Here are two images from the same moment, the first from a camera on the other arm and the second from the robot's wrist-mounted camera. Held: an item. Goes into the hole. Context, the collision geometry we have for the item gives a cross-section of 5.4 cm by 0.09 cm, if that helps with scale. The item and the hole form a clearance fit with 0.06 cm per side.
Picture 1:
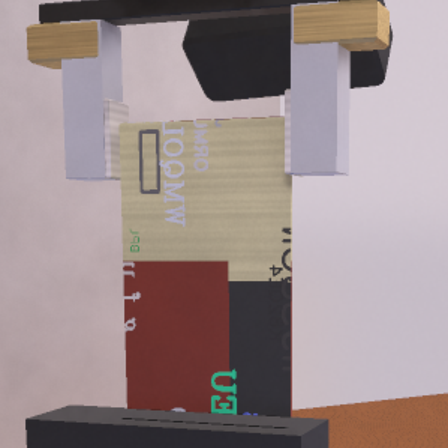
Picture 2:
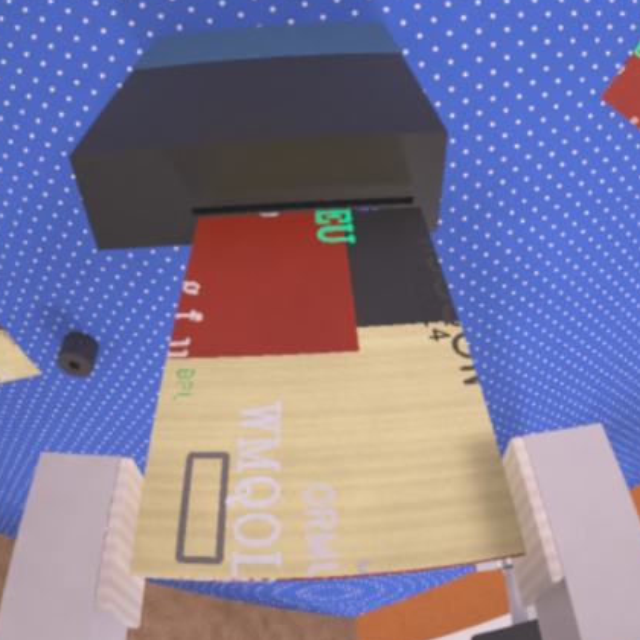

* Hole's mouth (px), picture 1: (202, 423)
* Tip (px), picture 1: (207, 412)
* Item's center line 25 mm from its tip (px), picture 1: (206, 330)
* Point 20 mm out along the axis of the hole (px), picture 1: (201, 358)
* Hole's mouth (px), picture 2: (302, 205)
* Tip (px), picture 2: (309, 212)
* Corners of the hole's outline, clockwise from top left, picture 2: (192, 208), (412, 196), (412, 204), (193, 215)
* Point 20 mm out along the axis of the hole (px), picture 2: (304, 255)
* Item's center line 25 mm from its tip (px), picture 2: (312, 279)
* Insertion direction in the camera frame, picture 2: [-0.05, -0.62, 0.78]
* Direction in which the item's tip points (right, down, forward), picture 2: [-0.04, -0.61, 0.79]
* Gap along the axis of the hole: 3.3 mm
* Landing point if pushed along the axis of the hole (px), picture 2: (309, 205)
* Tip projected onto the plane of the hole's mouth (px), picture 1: (207, 423)
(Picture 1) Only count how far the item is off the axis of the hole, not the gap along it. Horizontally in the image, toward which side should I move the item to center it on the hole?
The left.
